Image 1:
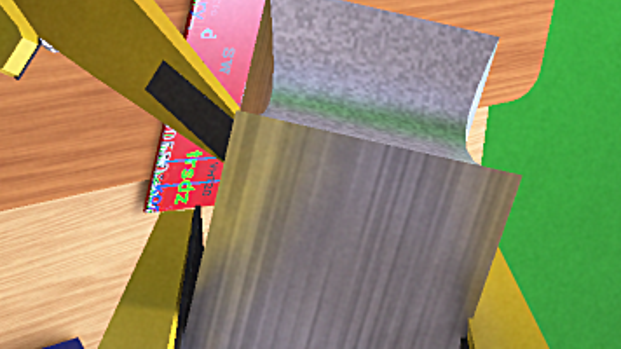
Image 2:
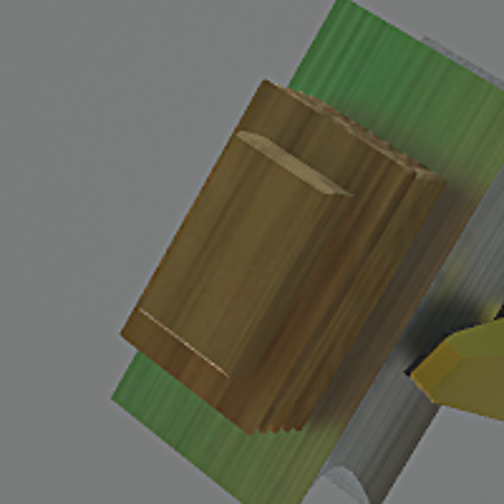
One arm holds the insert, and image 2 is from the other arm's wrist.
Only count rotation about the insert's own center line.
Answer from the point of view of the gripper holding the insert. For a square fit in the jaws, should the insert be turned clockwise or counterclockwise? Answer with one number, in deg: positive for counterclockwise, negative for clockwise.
14
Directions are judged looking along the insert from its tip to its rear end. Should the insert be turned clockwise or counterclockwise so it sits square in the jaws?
Clockwise
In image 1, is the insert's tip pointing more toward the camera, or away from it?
Away
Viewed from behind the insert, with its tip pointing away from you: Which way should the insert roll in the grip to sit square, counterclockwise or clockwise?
Counterclockwise
